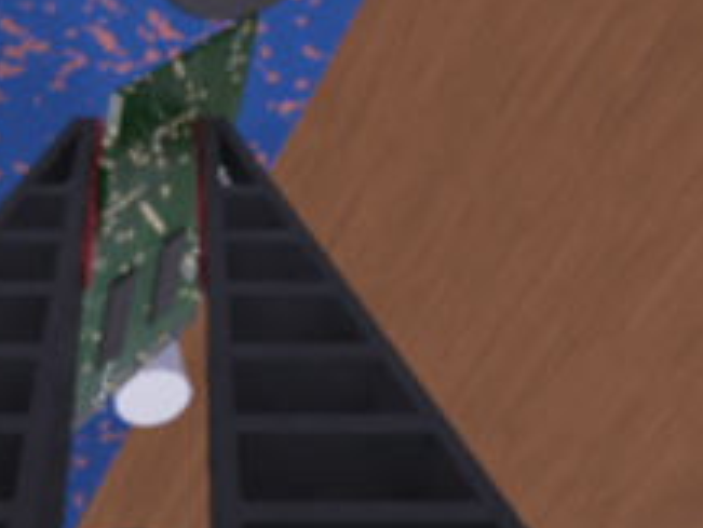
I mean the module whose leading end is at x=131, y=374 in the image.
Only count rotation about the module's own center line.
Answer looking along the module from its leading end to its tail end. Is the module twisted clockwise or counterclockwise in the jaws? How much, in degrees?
Counterclockwise, 30°

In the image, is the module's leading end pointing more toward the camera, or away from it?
Away

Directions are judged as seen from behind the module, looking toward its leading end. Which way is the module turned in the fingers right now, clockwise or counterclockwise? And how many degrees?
Clockwise, 30°
